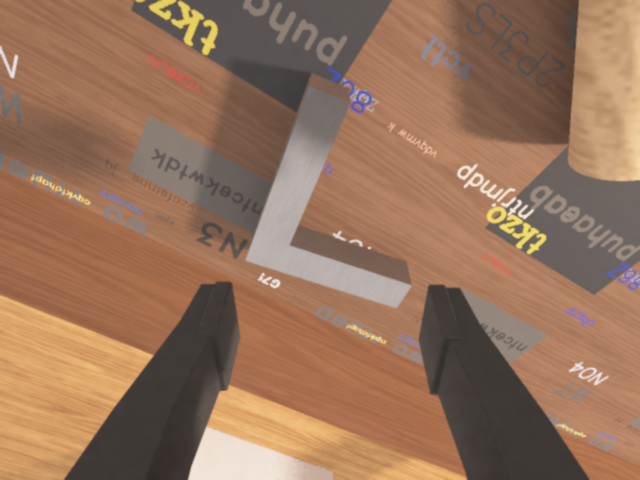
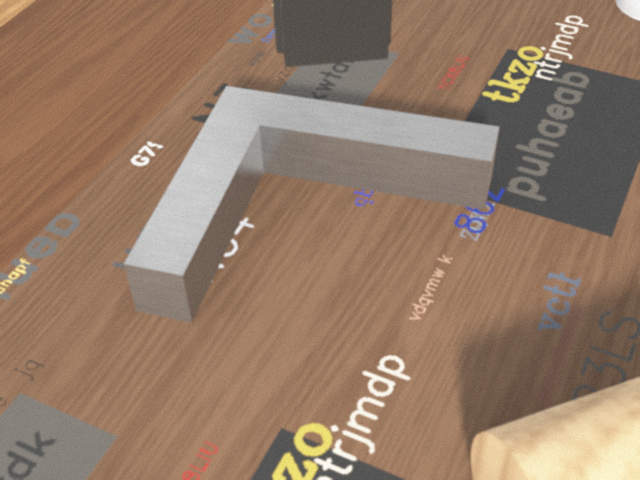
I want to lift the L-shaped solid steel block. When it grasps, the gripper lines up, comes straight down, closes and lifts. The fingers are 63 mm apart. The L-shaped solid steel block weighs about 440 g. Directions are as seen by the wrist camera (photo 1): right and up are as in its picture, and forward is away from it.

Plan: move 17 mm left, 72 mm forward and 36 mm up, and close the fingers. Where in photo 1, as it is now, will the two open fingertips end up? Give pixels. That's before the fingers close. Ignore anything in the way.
[231, 217] and [355, 218]

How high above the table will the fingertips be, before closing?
5 mm

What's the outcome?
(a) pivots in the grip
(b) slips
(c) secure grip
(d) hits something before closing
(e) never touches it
c

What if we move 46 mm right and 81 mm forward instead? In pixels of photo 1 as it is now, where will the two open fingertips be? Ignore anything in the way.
[352, 285] and [472, 286]

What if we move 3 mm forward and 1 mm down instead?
[238, 312] and [421, 315]
